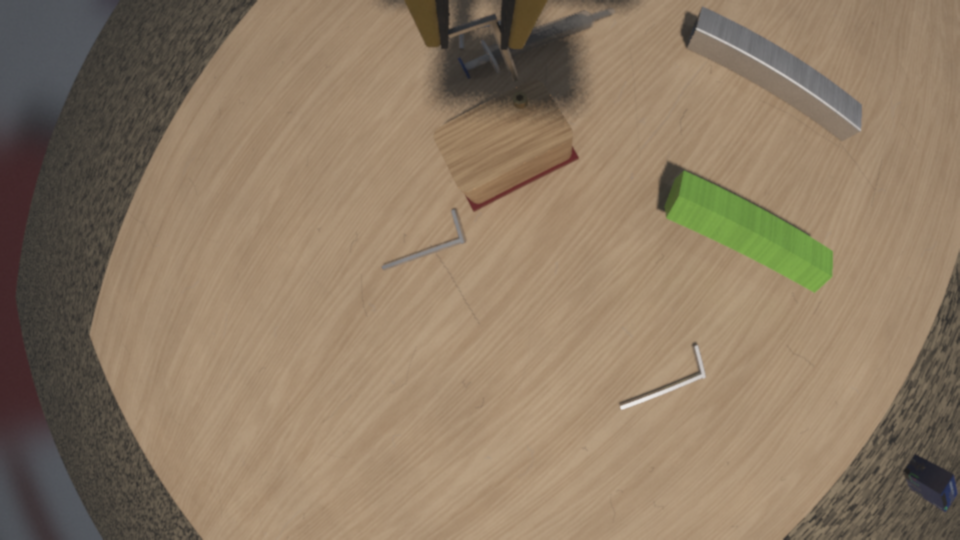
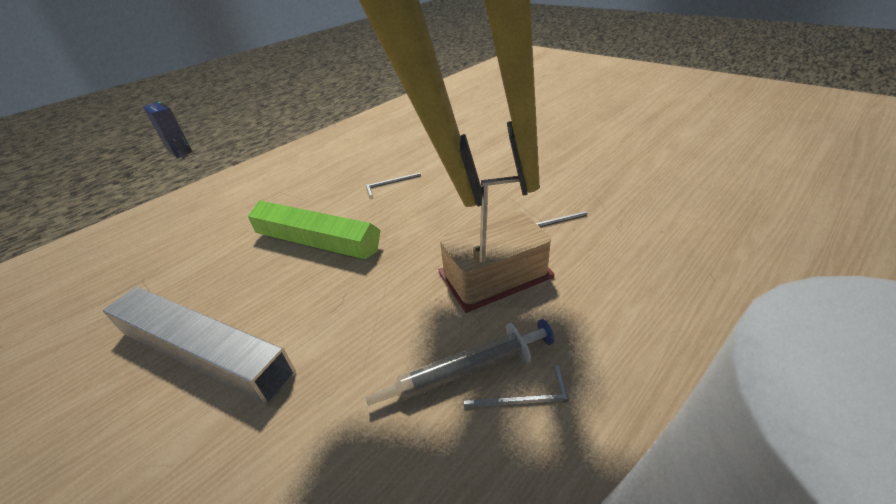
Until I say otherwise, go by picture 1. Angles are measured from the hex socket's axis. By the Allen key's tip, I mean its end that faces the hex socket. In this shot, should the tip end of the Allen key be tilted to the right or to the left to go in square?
It should be tilted to the left.
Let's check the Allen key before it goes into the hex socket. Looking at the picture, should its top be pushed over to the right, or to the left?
Right
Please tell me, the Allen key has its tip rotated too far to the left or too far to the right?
Too far to the right.
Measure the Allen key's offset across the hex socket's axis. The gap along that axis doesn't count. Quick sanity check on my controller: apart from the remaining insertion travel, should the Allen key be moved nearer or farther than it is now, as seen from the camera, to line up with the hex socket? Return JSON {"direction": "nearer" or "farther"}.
{"direction": "nearer"}
